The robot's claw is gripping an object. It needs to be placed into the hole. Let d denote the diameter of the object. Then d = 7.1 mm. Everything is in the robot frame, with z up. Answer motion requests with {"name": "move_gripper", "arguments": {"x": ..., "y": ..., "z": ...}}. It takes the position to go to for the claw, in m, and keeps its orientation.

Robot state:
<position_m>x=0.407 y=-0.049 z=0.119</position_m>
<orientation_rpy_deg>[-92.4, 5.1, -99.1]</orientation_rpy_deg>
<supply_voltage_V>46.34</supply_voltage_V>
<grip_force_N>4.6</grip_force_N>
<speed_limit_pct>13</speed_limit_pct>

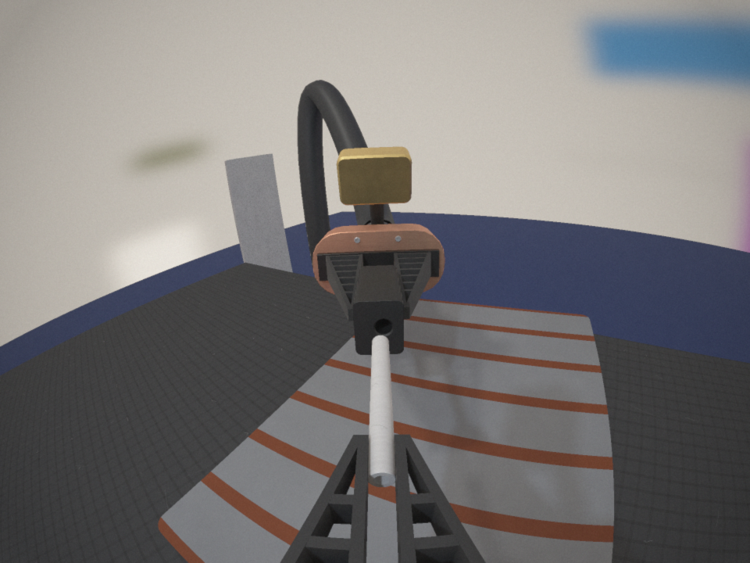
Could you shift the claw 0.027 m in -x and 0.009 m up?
{"name": "move_gripper", "arguments": {"x": 0.380, "y": -0.049, "z": 0.128}}
